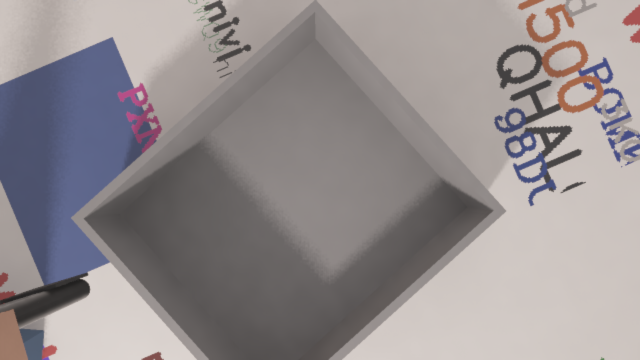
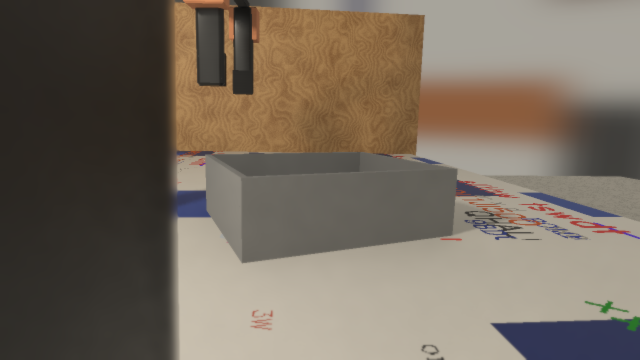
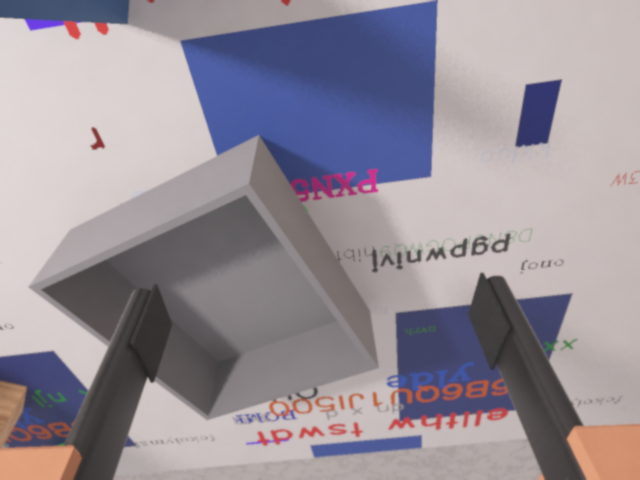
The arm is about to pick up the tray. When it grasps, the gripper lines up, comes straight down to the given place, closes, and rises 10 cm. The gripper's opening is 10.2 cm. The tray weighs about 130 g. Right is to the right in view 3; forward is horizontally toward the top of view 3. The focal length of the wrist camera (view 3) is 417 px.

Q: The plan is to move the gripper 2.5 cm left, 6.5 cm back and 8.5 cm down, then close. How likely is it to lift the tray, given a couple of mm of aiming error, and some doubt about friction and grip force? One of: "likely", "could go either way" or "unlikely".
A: likely

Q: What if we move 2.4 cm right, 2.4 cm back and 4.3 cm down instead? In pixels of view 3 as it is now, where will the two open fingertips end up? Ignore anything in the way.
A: (257, 269) and (484, 261)

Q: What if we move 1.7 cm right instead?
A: (218, 303) and (525, 292)
